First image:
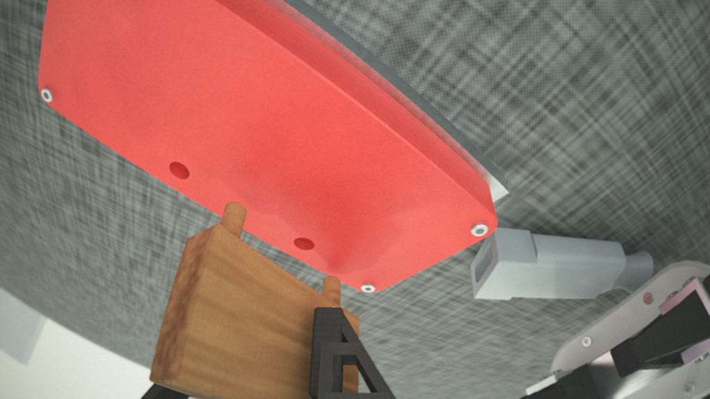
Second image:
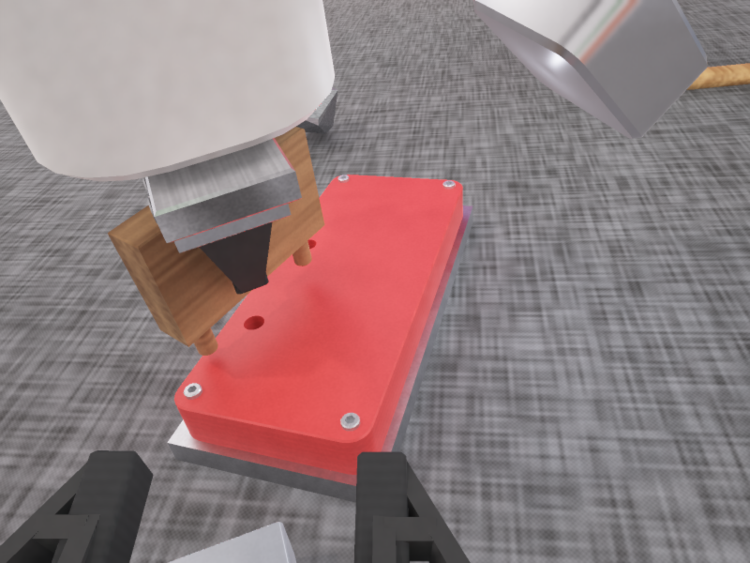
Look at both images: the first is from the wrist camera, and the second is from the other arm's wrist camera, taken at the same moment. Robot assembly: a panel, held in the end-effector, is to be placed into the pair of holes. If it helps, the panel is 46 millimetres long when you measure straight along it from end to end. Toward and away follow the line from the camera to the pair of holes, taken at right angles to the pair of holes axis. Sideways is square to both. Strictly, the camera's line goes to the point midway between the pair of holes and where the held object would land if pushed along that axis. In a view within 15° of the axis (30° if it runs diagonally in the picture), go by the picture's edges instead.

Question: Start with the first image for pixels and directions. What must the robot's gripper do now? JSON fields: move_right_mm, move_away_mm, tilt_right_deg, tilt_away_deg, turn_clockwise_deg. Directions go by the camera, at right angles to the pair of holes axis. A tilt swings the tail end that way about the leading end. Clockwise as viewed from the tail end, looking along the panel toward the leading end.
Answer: {"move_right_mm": -16.1, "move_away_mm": -4.3, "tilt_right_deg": -6, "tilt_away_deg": 0, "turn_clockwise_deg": -18}

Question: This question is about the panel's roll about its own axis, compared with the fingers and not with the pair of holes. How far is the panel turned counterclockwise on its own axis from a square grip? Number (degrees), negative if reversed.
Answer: 31.4
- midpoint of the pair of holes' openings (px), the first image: (243, 209)
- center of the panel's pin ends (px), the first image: (289, 248)
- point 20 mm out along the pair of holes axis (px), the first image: (220, 268)
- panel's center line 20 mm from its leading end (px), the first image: (281, 313)
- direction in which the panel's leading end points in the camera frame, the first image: [0.01, -0.75, 0.67]
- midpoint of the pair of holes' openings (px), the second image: (283, 280)
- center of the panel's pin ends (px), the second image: (259, 302)
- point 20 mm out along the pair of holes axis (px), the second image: (270, 230)
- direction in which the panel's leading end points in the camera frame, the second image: [0.11, 0.73, 0.67]
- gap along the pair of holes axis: 4.6 mm
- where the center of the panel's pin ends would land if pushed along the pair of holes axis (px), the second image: (262, 313)
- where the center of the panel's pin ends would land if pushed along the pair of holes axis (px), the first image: (293, 236)

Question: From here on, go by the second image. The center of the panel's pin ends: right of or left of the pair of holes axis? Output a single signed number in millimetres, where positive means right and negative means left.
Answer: -9.0
